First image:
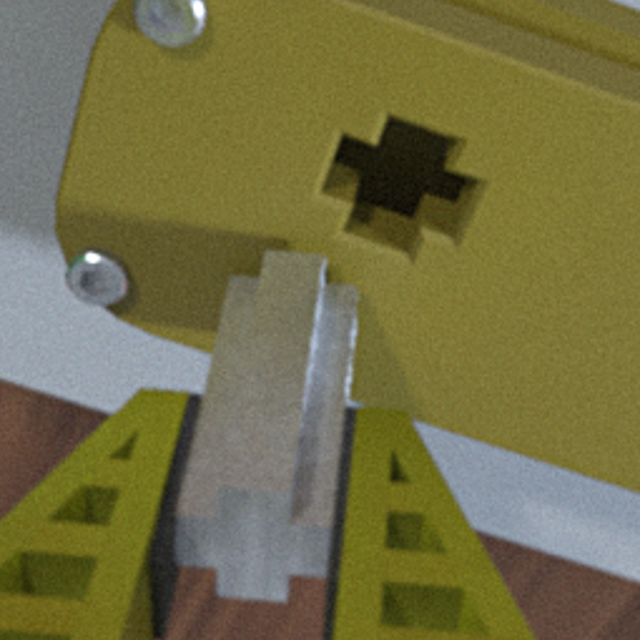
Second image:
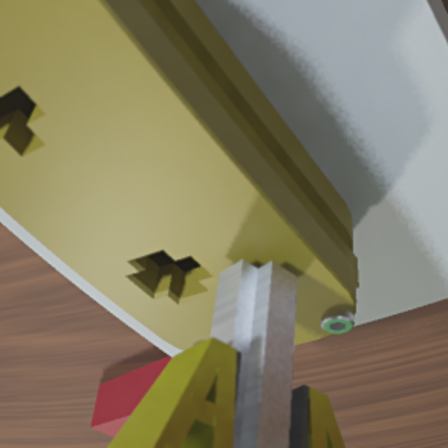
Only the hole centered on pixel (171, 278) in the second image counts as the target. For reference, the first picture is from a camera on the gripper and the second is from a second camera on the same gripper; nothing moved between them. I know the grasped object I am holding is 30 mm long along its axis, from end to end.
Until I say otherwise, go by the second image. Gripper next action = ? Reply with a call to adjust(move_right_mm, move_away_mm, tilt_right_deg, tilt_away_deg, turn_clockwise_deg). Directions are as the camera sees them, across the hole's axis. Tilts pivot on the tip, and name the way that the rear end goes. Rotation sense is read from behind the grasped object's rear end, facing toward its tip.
adjust(-13.7, 4.7, 2, 2, 15)

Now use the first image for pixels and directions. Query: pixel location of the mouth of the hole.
[397, 191]

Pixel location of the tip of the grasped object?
[293, 304]

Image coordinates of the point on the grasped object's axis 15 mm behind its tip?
[275, 414]

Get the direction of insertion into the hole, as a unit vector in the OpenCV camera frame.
[0.10, -0.58, 0.81]

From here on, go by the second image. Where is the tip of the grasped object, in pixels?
[258, 283]

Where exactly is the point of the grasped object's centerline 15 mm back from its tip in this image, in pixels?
[250, 368]

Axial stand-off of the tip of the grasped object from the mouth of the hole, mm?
1.7 mm

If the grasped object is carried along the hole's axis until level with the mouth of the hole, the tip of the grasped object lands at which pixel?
[259, 274]

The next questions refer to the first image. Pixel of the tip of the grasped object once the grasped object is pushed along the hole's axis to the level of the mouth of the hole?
[296, 292]

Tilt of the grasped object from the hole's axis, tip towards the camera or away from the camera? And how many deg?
0 degrees

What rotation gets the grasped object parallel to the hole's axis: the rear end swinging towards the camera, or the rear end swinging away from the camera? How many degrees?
0 degrees
